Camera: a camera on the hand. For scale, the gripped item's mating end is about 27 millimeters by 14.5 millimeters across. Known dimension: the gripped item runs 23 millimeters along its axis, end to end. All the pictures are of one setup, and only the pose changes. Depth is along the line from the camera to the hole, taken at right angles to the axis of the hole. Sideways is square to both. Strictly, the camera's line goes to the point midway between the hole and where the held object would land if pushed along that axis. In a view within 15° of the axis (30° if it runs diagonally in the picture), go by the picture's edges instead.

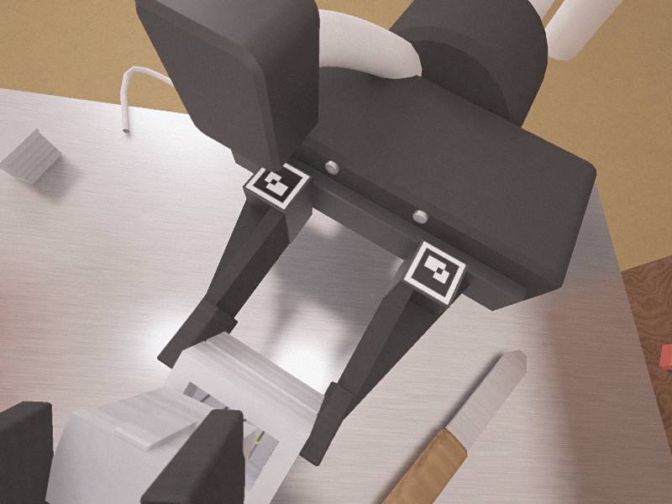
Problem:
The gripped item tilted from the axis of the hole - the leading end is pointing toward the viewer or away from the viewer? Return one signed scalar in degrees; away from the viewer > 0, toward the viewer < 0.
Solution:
+2
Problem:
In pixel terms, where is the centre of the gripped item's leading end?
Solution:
(200, 436)
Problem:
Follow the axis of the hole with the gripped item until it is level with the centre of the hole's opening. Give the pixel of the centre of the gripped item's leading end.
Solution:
(209, 427)
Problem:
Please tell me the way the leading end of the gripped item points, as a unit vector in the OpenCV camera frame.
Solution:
[0.21, 0.17, 0.96]

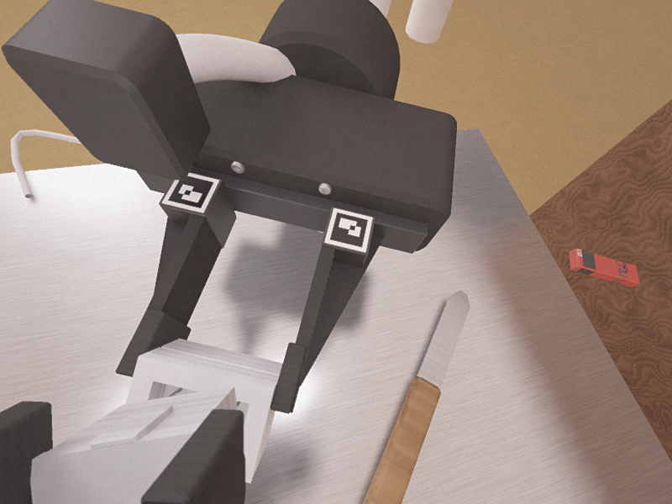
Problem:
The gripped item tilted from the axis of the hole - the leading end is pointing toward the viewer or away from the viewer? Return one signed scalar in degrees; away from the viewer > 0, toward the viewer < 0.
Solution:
0
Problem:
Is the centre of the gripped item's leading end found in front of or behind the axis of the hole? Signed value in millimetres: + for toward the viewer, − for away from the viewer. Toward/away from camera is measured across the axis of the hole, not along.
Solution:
+3.9
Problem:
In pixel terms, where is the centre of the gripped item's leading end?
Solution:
(183, 424)
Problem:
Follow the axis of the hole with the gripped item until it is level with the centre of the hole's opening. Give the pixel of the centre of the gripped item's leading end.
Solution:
(201, 406)
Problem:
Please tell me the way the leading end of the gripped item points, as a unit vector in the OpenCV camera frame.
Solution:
[-0.02, 0.05, 1.00]

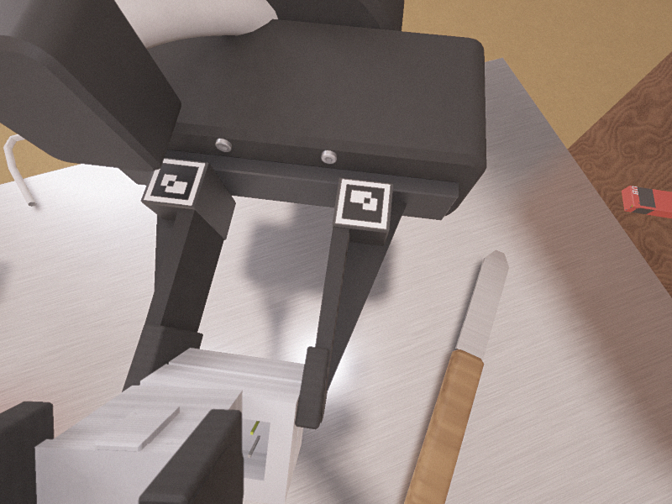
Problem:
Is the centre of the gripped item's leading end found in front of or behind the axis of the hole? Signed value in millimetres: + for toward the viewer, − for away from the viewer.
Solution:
+1.9
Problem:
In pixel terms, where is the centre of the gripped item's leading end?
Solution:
(188, 415)
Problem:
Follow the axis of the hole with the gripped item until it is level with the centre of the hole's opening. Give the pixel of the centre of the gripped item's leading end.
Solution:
(188, 414)
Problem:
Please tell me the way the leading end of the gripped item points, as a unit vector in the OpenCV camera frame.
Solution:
[0.03, -0.06, 1.00]

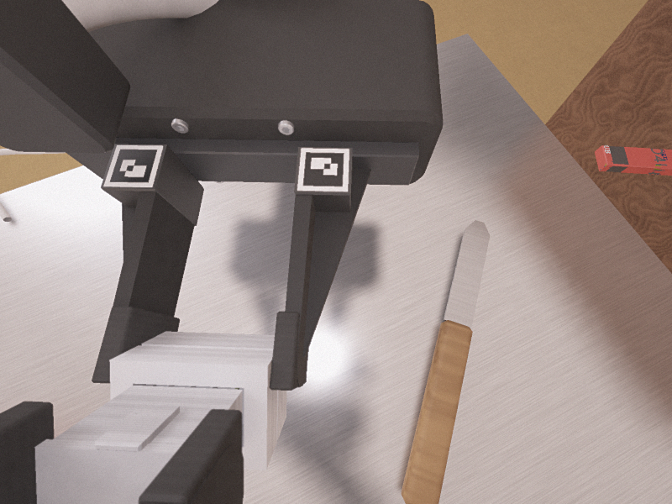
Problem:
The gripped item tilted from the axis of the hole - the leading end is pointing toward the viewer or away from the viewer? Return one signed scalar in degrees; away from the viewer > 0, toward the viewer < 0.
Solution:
0
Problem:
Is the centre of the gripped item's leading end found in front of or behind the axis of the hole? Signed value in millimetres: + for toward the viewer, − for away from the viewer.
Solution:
0.0
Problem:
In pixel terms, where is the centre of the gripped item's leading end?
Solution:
(188, 415)
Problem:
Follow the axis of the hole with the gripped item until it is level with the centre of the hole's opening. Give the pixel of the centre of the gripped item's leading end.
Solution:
(188, 415)
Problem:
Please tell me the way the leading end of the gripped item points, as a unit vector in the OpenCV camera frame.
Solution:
[0.03, -0.06, 1.00]

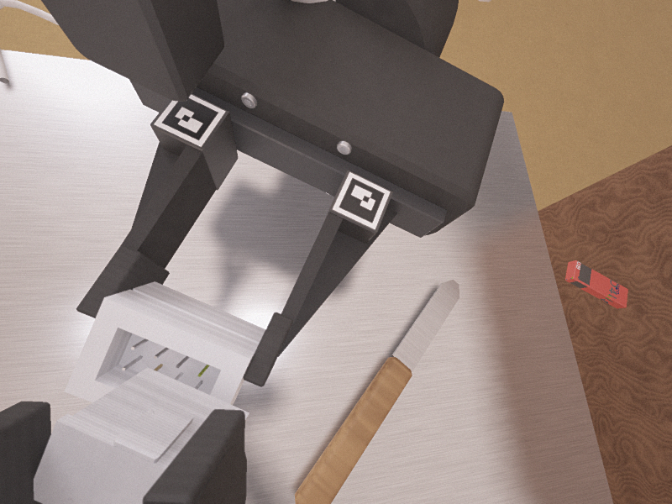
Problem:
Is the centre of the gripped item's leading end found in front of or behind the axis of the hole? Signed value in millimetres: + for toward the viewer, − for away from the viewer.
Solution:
-0.3
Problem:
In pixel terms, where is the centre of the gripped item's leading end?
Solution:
(188, 415)
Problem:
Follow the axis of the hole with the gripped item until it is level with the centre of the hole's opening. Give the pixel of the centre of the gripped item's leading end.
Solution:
(195, 406)
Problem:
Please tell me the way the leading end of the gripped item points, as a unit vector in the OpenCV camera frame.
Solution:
[0.03, -0.06, 1.00]

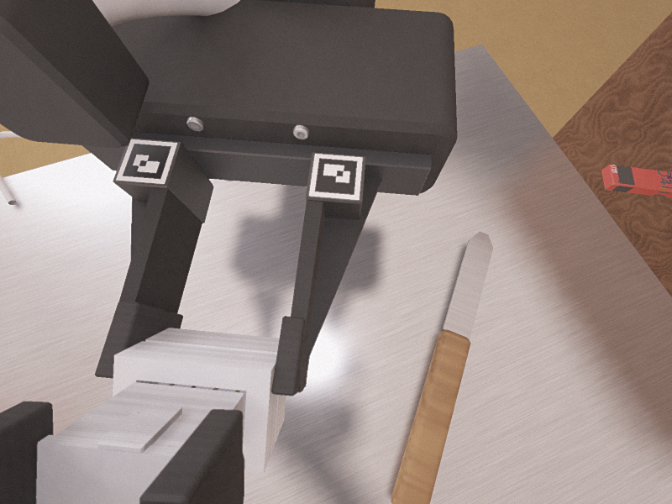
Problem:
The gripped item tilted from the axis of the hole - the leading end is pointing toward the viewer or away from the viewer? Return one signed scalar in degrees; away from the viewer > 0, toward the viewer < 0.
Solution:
0
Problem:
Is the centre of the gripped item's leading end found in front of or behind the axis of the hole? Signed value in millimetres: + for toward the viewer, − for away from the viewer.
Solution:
+0.1
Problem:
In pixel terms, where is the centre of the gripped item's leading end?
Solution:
(188, 415)
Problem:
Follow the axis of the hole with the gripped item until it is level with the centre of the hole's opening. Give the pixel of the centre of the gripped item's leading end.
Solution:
(189, 414)
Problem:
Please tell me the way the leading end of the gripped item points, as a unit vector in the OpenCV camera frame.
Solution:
[0.03, -0.06, 1.00]

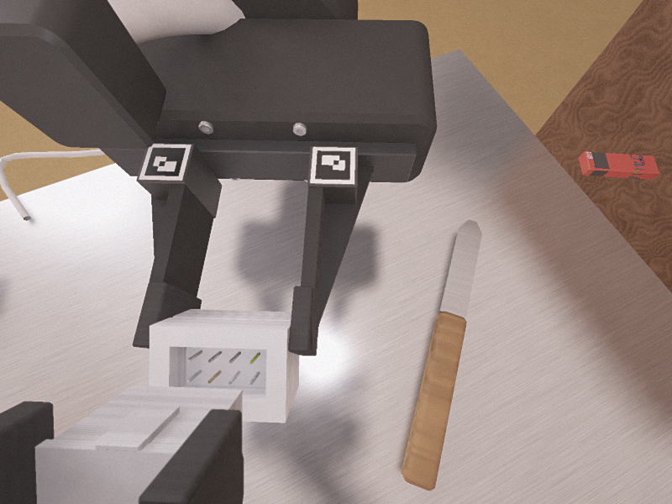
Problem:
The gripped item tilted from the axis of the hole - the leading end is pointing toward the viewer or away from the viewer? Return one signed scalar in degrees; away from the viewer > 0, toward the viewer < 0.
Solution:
-2
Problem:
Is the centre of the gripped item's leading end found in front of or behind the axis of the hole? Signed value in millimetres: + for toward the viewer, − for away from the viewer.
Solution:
-5.5
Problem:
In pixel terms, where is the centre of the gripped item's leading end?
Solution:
(188, 415)
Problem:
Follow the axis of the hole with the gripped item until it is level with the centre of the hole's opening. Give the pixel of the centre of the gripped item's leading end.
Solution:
(209, 393)
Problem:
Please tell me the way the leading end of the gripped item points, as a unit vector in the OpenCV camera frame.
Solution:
[0.03, -0.06, 1.00]

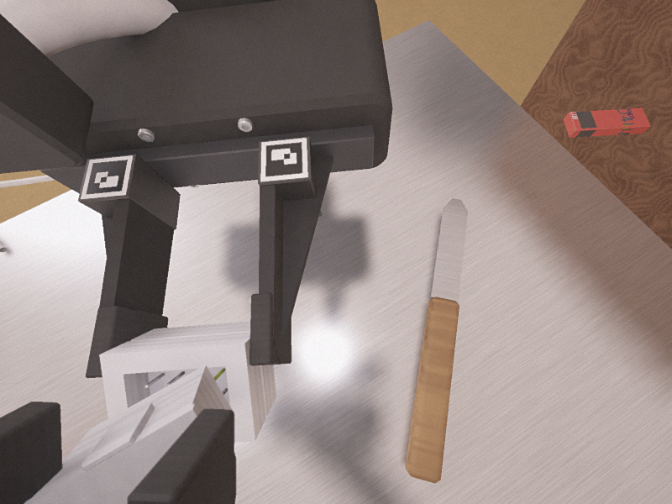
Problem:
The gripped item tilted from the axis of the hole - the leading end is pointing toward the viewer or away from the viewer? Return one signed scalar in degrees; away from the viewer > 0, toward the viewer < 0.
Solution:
+14
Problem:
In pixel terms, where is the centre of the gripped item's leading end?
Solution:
(166, 419)
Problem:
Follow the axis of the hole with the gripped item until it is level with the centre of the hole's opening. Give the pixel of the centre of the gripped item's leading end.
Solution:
(182, 404)
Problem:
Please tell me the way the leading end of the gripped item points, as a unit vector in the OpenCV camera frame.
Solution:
[-0.29, -0.04, 0.96]
